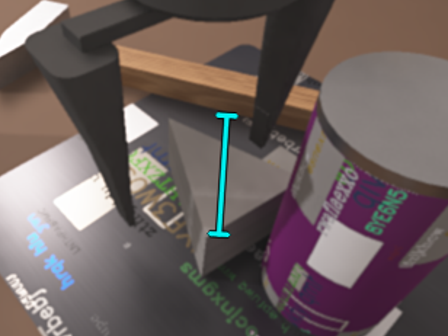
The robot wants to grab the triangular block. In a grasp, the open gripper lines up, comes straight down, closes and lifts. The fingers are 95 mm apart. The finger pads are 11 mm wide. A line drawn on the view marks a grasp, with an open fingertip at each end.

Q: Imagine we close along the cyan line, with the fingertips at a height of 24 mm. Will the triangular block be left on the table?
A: Yes.
